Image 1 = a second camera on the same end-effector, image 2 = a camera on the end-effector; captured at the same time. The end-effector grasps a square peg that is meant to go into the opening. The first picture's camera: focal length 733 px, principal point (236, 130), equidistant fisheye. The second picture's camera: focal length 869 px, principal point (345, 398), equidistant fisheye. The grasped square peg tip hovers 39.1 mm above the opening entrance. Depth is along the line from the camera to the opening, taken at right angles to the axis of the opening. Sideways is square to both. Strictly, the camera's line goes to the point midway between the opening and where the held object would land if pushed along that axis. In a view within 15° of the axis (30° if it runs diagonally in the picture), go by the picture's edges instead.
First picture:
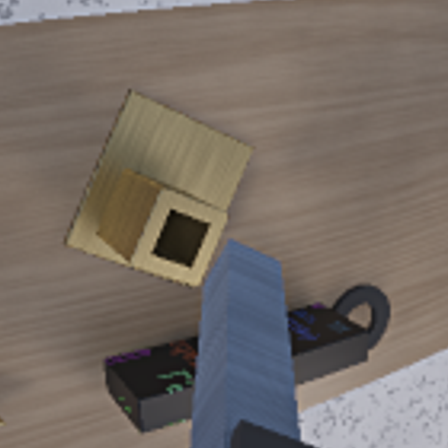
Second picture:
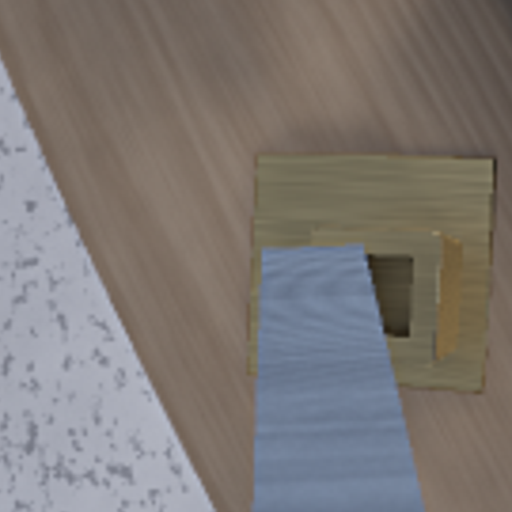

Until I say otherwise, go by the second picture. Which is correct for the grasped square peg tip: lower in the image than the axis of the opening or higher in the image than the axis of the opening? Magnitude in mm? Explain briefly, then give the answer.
Tip at (314, 290), opening at (372, 295)
Gap along the axis ≈ 39.1 mm
Pushed straight in, it lands at (366, 288)
Its miss has a component of 6.7 px up in the image
Scale that way ≈ 4.57 px/mm
Offset = 6.7 / 4.57 = 1.5 mm
Final answer: higher, 1.5 mm
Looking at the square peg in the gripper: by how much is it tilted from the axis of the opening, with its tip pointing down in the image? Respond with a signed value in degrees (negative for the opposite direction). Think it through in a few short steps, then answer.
Tip at (314, 290)
50 mm back along its center line: (329, 457)
If it were straight, that would be at (193, 297)
The difference has a component of 164.1 px down in the image
At about 8.12 px/mm, that's 164.1 / 8.12 = 20.2 mm
Its rear end leans asin(20.2 / 50) = 24° that way, so its tip points up in the image
Final answer: -24
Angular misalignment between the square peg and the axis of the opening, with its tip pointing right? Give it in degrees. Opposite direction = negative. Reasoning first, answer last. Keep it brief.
Tip at (314, 290)
50 mm back along its center line: (329, 457)
If it were straight, that would be at (193, 297)
The difference has a component of 115.0 px right
At about 7.66 px/mm, that's 115.0 / 7.66 = 15.0 mm
Its rear end leans asin(15.0 / 50) = 17° that way, so its tip points left
Final answer: -17
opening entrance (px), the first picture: (181, 239)
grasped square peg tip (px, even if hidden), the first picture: (242, 271)
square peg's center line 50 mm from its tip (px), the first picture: (243, 362)
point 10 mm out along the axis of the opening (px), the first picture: (193, 247)
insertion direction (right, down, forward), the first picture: [-0.49, -0.15, 0.86]
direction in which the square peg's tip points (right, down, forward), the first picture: [0.00, -0.28, 0.96]
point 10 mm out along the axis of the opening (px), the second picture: (361, 295)
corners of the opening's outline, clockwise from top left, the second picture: (335, 253), (413, 257), (409, 337), (331, 332)
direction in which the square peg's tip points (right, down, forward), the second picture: [-0.07, -0.53, 0.85]
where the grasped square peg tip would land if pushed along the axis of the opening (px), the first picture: (186, 236)
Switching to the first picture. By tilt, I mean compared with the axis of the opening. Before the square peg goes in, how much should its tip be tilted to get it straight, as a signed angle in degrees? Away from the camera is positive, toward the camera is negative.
-20°
